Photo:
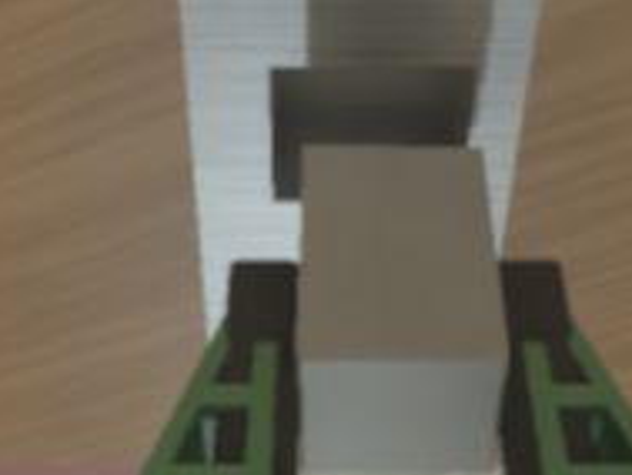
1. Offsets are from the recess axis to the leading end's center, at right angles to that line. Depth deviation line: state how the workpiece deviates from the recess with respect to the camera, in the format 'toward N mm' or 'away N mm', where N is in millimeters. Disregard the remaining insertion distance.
away 1.8 mm
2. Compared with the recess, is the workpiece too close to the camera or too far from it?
Too far
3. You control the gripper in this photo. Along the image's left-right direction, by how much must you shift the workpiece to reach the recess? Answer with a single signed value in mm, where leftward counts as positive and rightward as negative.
+2.1 mm
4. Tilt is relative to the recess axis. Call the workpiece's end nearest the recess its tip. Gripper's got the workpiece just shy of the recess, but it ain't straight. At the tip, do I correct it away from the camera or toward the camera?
Toward
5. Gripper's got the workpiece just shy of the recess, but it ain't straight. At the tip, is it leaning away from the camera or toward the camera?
Away
